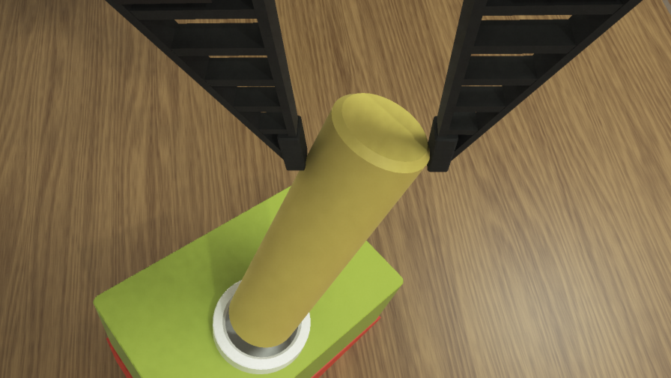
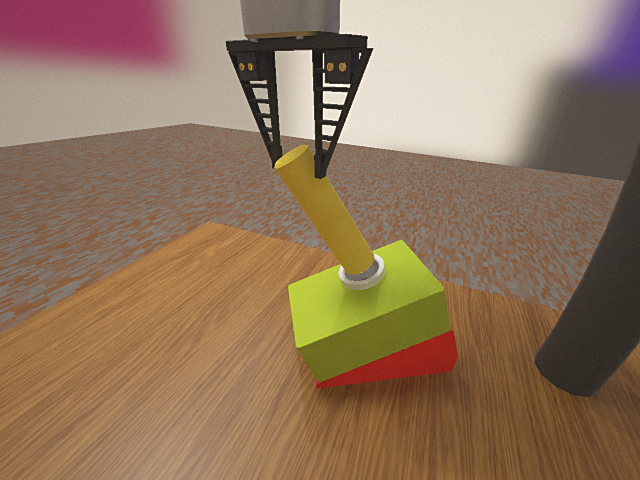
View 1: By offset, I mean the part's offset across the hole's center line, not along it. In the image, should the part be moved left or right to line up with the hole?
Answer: Right
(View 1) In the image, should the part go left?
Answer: No
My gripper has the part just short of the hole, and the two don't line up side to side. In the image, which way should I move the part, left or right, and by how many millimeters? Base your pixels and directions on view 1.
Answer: Right, 1 mm
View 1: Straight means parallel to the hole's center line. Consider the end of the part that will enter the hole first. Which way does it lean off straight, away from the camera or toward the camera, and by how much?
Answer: Toward the camera, 6°
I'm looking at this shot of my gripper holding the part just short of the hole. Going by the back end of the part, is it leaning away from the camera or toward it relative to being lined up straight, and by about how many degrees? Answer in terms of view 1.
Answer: Away from the camera, 6°
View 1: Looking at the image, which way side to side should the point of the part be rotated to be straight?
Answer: Right
